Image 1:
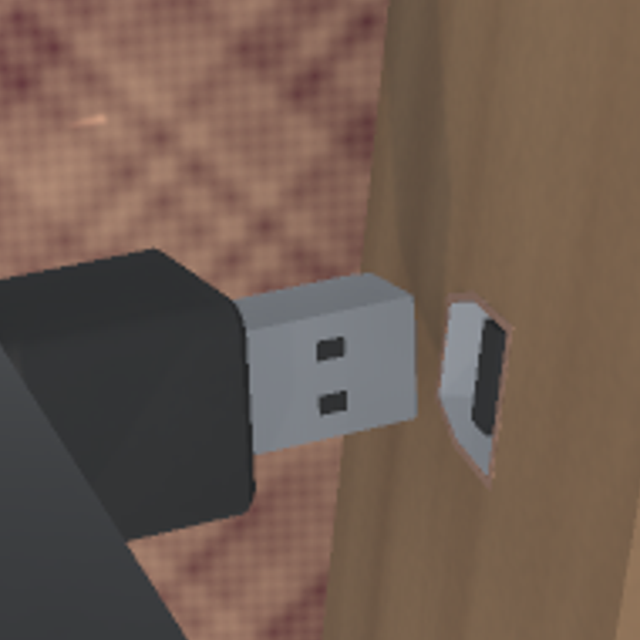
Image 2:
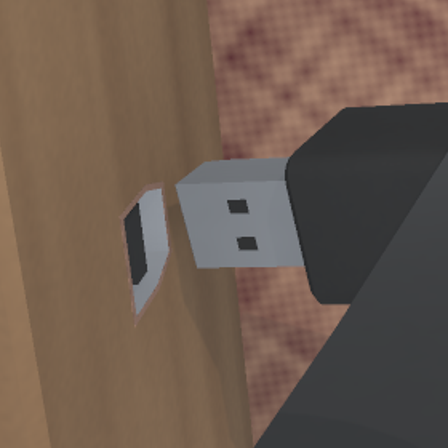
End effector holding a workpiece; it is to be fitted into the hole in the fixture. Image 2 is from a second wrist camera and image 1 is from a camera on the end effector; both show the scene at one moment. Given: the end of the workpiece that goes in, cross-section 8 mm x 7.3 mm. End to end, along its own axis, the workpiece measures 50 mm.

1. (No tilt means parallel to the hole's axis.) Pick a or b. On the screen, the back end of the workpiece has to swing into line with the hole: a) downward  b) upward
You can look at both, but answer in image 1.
b

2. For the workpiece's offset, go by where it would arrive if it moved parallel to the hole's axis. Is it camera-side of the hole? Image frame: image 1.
No.

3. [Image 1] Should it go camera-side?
Yes.

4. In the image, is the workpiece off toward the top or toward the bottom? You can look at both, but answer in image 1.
Top

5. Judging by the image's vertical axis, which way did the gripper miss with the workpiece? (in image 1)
Up

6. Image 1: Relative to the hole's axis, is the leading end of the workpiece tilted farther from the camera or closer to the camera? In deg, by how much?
Farther, 11°

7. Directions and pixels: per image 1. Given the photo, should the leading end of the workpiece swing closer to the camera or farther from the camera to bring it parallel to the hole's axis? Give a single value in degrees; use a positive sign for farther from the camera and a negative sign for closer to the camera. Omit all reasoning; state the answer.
-11

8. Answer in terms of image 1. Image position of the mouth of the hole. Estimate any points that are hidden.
(470, 376)

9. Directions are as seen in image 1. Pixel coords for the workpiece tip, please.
(383, 335)

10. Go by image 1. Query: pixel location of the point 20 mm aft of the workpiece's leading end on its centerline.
(81, 401)

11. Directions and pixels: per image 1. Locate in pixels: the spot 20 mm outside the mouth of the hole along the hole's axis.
(121, 367)

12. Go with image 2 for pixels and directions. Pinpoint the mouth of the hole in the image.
(148, 243)

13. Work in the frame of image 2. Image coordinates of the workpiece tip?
(207, 206)

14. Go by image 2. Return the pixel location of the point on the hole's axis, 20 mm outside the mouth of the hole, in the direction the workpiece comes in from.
(390, 234)

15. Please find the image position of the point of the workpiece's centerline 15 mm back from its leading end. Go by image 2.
(361, 201)

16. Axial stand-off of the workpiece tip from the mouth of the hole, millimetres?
3.0 mm

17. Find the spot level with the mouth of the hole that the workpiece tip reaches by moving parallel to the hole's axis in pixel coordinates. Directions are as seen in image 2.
(173, 207)

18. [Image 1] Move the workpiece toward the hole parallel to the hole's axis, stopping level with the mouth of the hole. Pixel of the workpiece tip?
(432, 336)
